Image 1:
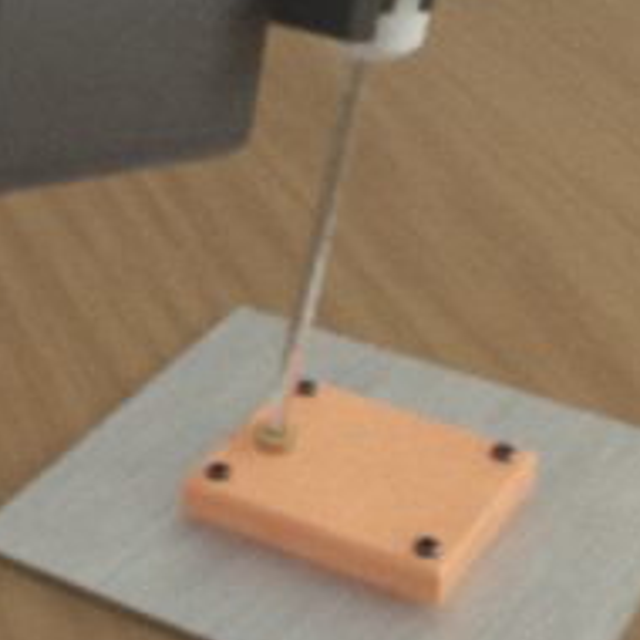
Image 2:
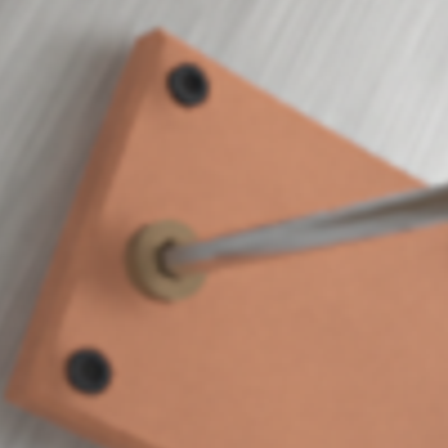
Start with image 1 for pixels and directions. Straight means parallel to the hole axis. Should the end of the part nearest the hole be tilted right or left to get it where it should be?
right
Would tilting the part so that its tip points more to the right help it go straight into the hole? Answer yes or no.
yes
